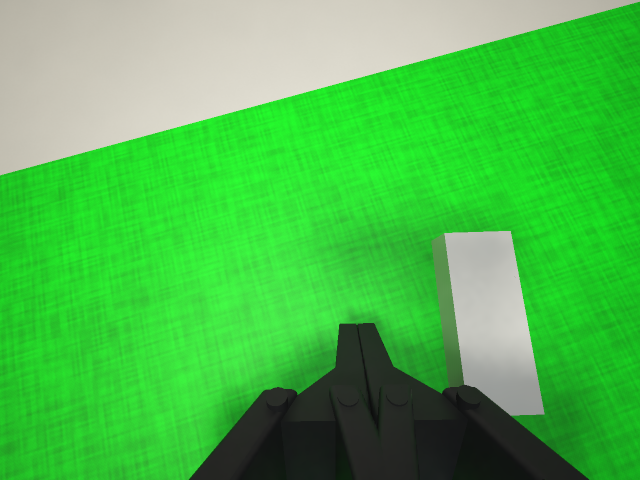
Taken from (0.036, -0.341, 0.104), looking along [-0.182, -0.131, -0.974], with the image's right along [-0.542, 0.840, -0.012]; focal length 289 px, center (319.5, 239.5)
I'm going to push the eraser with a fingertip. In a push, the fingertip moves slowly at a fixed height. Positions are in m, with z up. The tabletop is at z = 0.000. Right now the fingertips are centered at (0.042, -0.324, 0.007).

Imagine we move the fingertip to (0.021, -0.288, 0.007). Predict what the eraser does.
It slides, and turns counterclockwise by about 40° (seen from above).

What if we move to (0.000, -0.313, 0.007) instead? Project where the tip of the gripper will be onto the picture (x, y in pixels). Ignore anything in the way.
(450, 260)
